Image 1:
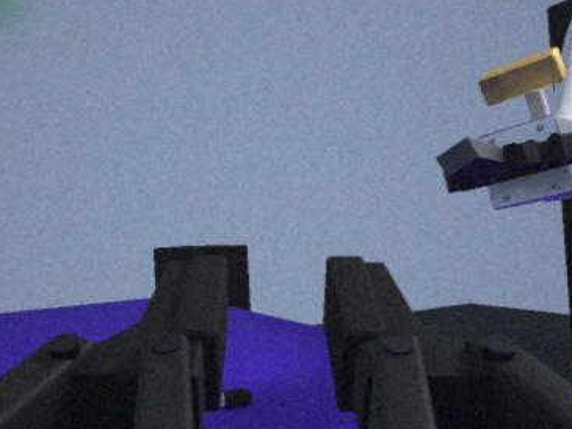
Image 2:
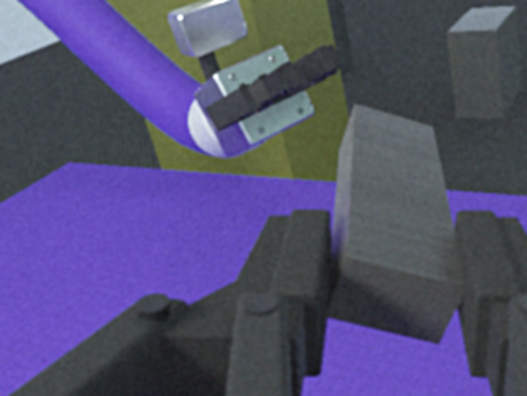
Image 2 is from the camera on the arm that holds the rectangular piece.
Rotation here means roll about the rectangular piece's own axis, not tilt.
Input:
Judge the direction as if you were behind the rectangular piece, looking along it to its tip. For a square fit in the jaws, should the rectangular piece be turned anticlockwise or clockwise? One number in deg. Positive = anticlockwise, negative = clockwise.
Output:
18

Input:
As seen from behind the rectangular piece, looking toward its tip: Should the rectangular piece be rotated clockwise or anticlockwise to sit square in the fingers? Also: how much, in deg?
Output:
18° anticlockwise

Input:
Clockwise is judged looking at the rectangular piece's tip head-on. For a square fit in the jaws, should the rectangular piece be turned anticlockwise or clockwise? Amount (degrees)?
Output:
18° clockwise
